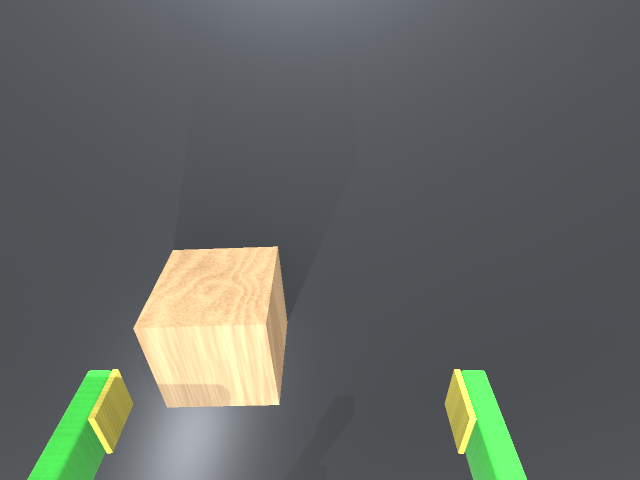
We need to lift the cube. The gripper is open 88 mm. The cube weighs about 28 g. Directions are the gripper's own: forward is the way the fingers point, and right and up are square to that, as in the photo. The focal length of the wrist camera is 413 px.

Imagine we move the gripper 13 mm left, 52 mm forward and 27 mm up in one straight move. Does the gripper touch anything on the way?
Yes

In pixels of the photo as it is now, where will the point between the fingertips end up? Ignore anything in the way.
(254, 206)
